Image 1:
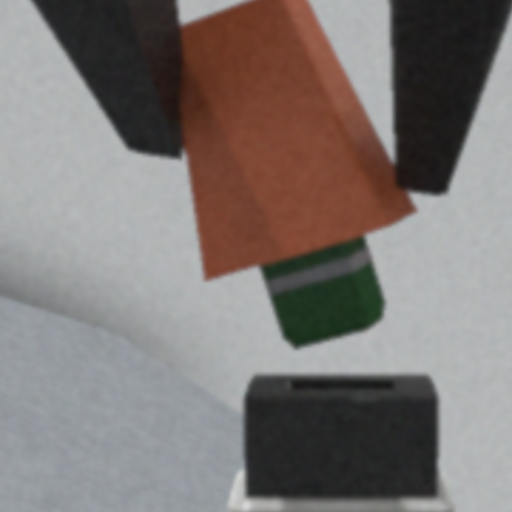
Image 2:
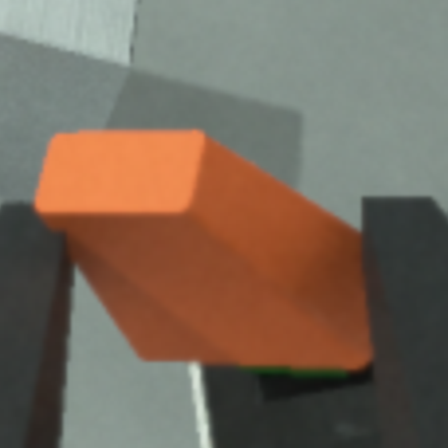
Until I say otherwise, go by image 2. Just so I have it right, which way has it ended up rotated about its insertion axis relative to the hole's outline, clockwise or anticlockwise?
Clockwise
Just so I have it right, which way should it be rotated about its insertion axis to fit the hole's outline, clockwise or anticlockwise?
Anticlockwise
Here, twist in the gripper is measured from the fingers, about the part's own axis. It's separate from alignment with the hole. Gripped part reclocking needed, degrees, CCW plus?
+14°
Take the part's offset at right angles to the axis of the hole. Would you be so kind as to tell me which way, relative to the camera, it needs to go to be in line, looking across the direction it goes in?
Away from the camera
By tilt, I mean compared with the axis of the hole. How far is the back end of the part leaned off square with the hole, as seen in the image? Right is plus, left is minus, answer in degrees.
-18°
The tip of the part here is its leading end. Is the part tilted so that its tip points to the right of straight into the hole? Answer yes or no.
yes
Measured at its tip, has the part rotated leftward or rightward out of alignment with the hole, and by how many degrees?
Rightward, 18°
